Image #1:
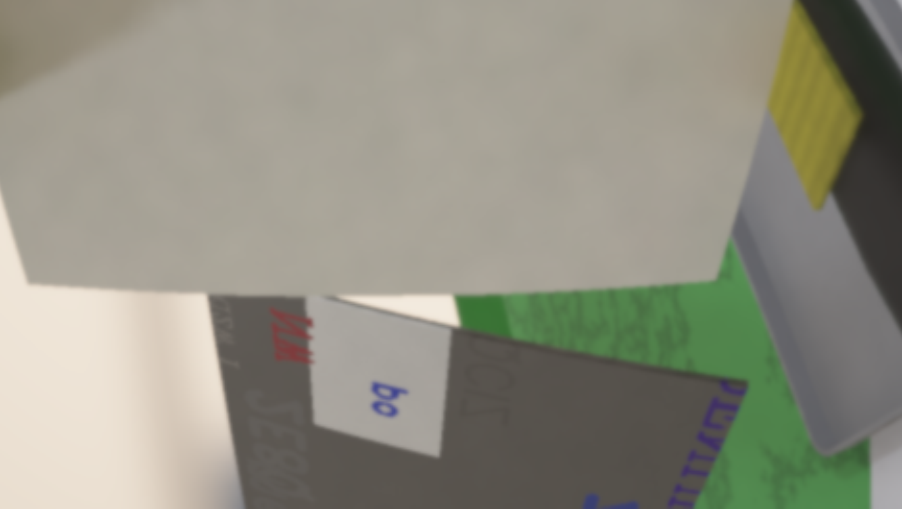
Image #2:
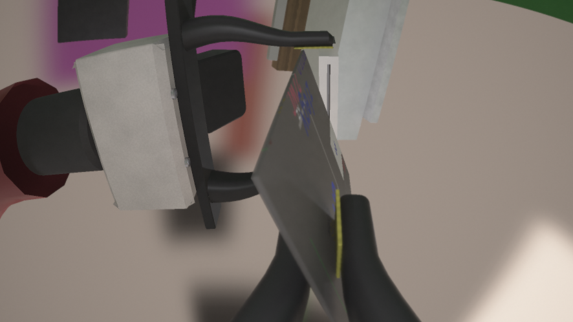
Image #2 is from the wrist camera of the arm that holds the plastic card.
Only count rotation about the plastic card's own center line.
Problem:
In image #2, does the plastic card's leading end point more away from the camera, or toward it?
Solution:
Away
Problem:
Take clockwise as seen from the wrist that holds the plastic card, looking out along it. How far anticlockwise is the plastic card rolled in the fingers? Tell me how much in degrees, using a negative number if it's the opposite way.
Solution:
19.1
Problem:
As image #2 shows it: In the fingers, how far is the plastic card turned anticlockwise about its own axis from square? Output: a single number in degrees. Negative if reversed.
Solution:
19.1
